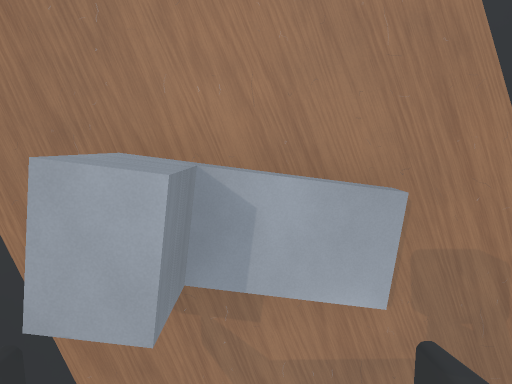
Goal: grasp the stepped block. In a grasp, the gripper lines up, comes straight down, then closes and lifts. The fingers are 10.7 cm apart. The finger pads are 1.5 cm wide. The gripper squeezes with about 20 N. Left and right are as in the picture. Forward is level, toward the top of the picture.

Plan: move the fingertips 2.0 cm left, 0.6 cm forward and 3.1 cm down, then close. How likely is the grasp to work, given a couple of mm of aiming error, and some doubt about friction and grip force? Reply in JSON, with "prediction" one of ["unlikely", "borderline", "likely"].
{"prediction": "likely"}

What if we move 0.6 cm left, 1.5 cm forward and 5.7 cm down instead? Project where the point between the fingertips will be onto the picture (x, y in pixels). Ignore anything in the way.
[219, 251]

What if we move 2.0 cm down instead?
[224, 328]
